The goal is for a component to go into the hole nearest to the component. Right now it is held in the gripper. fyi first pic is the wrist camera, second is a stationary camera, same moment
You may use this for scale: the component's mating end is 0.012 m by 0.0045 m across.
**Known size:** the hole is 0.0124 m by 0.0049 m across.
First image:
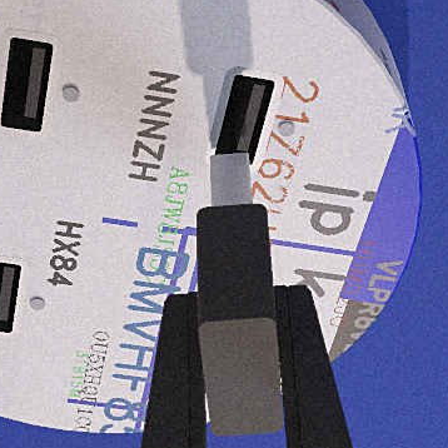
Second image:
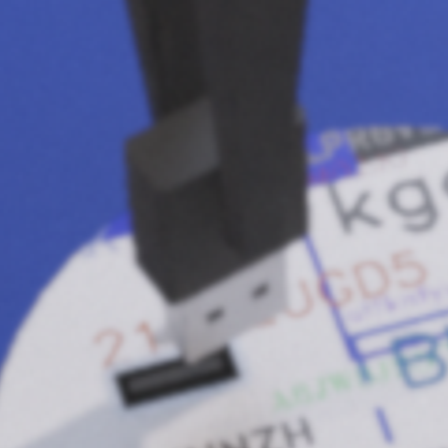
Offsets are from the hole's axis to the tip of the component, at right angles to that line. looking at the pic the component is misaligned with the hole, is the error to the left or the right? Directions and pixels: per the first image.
to the left
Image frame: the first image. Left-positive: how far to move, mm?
-2 mm
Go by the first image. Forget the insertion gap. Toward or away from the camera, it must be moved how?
Toward the camera
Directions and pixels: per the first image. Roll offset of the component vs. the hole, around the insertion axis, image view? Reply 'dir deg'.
ccw 17
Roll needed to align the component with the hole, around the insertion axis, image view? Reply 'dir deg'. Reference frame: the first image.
cw 17
